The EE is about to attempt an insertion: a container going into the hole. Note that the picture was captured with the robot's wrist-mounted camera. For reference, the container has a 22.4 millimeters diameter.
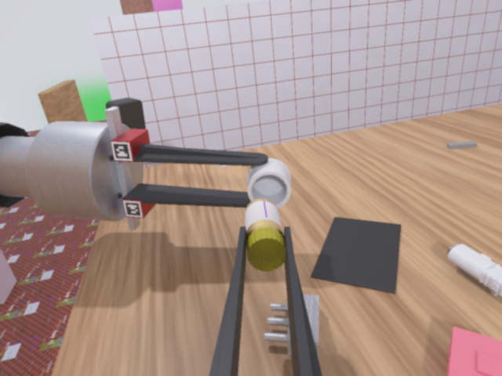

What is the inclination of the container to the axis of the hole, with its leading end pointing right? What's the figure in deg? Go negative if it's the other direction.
-4
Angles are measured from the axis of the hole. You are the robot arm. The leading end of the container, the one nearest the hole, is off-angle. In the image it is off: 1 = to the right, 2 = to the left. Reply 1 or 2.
2
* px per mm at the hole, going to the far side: 1.2
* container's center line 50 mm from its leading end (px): (266, 251)
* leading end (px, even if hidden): (261, 212)
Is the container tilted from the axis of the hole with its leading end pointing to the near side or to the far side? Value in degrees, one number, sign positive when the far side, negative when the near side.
+4
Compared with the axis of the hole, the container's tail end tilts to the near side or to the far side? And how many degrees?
near side, 4 deg
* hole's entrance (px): (269, 191)
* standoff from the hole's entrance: 28 mm
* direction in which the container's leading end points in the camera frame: [-0.04, -0.37, 0.93]
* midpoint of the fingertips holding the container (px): (265, 235)
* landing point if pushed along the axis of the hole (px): (261, 193)
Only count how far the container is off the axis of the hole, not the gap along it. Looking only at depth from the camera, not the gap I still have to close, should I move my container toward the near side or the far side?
Toward the near side.
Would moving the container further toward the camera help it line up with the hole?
Yes
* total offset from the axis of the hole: 6 mm
